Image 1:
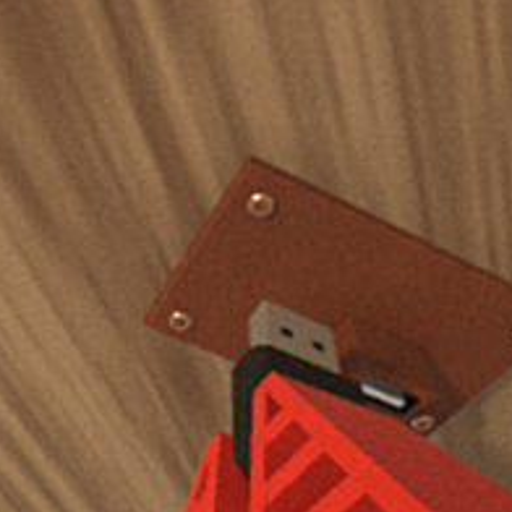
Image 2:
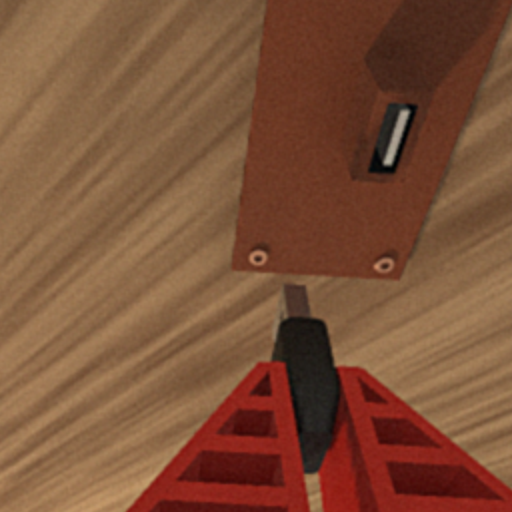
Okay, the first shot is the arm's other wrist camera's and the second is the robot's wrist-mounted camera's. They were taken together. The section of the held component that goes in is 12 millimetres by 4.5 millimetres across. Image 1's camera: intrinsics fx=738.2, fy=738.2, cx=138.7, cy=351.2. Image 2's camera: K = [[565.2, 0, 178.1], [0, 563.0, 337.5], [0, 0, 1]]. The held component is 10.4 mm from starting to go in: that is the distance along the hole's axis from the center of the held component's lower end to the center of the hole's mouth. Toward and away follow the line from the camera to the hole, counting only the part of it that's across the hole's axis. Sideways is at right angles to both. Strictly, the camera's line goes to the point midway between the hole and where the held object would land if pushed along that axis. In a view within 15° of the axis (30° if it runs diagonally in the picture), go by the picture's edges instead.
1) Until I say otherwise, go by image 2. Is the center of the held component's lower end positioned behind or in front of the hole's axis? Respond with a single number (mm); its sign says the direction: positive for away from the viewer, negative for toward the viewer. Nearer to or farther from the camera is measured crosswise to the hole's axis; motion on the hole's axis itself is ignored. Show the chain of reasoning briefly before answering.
Image 2: tip at (288, 307), hole at (391, 140)
Image 1: tip at (290, 324), hole at (384, 395)
Let g be the gap along the axis, d the offset away from image 2's camera, and s the offset to the right in image 2
s ≈ -24.5 mm
In image 2 it looks 18.4 mm out along the axis: 0.51 g + 0.84 d + 0.19 s = 18.4
In image 1 it looks -13.2 mm out along the axis: 0.73 g - 0.25 d + 0.63 s = -13.2
Solving: g = 10.3 mm, d = 21.2 mm
Answer: 21.2
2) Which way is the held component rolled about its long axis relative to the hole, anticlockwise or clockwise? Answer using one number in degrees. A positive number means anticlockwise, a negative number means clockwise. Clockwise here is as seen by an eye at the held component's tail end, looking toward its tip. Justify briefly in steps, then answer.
Across its tip, its midline runs from (276, 306) to (300, 308)
Matched to the hole, that would run from (276, 306) to (300, 308)
So it's rolled about 0°
Answer: 0
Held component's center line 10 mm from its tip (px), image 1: (296, 370)
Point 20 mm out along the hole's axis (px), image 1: (406, 484)
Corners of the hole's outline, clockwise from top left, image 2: (388, 102), (419, 104), (395, 174), (366, 173)
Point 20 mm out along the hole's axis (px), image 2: (422, 204)
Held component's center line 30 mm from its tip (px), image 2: (306, 436)
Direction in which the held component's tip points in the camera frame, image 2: [0.04, -0.71, 0.70]
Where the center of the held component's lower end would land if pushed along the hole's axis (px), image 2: (283, 273)
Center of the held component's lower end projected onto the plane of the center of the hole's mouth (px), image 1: (285, 282)
